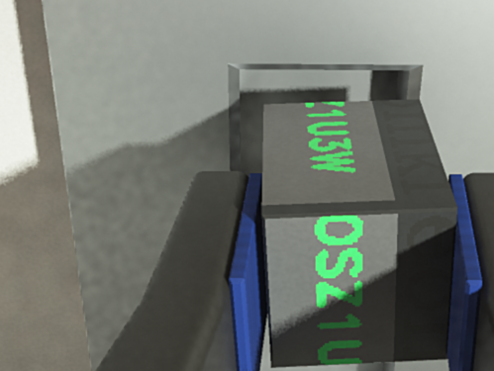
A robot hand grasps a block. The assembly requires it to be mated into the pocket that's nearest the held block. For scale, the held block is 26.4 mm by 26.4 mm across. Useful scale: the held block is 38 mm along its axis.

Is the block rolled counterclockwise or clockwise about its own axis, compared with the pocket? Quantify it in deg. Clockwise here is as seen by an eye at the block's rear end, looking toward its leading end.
Counterclockwise, 3°
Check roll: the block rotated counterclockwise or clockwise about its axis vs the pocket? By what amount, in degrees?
Counterclockwise, 3°
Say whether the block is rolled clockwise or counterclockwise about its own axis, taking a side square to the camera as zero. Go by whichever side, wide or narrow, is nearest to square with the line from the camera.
Clockwise
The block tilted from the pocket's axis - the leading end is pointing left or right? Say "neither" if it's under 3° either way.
neither
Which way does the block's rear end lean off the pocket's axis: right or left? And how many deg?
Left, 1°
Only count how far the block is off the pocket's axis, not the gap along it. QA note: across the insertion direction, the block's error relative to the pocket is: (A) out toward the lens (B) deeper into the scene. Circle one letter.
B
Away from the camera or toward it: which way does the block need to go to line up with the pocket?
toward
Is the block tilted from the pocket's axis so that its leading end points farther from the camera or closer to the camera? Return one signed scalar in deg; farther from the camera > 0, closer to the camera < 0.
3
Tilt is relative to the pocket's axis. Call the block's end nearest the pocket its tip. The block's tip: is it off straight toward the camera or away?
Away, by 3°.
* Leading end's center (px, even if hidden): (342, 169)
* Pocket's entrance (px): (322, 150)
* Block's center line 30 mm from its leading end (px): (355, 263)
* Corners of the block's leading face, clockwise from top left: (266, 105), (416, 100), (411, 228), (272, 234)
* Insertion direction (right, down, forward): [-0.09, -0.55, 0.83]
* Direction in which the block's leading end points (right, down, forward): [-0.06, -0.51, 0.86]
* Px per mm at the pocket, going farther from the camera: 4.8
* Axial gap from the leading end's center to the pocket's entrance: 7.1 mm
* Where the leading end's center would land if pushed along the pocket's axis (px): (338, 150)
